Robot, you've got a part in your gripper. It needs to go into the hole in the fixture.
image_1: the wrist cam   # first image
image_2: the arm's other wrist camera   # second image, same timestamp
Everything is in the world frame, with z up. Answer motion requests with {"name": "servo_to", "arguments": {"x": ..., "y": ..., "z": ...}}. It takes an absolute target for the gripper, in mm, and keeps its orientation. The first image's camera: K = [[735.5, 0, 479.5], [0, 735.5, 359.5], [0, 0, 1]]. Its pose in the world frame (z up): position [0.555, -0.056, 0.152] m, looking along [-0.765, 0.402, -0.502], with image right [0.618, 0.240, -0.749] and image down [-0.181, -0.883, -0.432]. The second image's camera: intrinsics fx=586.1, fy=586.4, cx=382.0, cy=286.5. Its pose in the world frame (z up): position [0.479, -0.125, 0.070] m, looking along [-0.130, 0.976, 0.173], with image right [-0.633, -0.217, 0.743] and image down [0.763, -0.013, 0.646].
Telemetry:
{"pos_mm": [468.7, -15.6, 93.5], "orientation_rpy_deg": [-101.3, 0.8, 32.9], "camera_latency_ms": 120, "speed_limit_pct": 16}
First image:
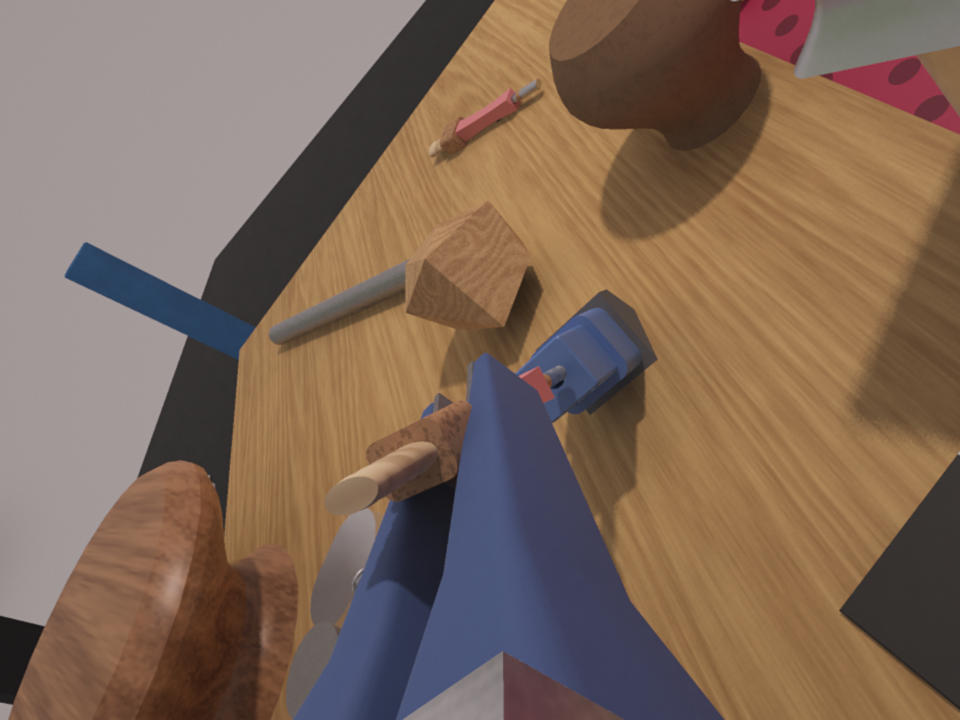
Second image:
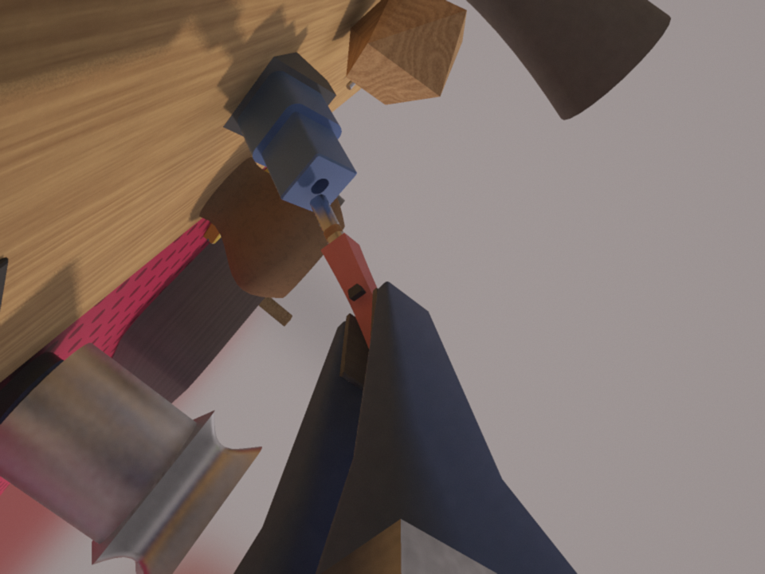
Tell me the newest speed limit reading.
16%

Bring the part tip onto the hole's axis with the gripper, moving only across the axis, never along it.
{"name": "servo_to", "arguments": {"x": 466.9, "y": -17.0, "z": 93.2}}
